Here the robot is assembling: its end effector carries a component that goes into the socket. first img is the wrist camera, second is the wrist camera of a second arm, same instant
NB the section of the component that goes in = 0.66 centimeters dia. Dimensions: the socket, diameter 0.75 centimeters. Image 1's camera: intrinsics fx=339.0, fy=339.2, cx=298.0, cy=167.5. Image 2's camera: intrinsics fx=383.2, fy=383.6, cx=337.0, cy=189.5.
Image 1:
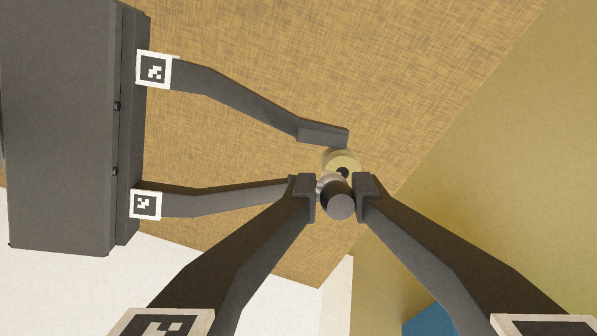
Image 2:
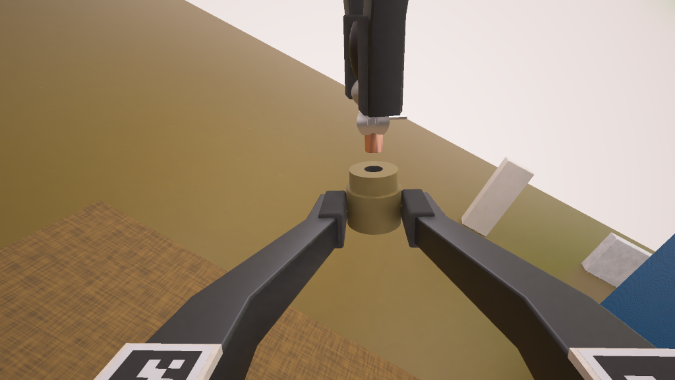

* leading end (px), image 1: [326, 175]
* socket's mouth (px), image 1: [342, 173]
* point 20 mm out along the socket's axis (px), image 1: [346, 184]
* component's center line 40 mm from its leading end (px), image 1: [339, 203]
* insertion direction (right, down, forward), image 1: [0.03, -0.27, 0.96]
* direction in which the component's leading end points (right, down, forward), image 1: [-0.05, -0.26, 0.97]
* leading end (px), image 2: [374, 151]
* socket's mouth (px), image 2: [373, 168]
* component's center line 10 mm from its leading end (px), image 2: [373, 124]
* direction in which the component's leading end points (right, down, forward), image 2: [0.06, 0.95, 0.32]
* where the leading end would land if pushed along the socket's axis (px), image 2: [374, 177]
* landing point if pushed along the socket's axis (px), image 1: [325, 170]

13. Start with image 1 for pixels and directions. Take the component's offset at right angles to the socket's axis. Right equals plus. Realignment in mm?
8.3 mm

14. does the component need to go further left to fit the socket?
no

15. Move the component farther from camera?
Yes

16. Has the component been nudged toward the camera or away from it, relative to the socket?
Toward it
